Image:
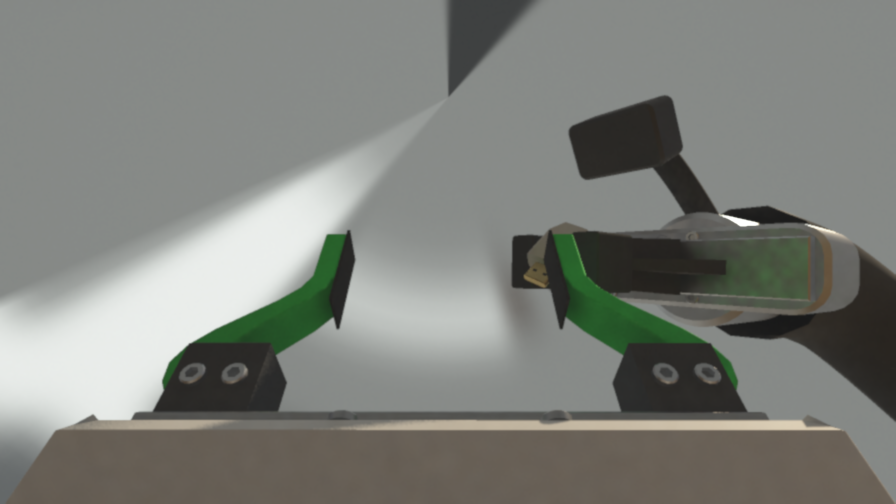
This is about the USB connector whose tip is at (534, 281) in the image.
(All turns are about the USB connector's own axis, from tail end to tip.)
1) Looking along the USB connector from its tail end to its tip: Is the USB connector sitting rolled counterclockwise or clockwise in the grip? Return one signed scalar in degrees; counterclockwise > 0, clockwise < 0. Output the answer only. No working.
25
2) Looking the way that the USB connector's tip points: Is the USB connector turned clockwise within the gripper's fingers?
no
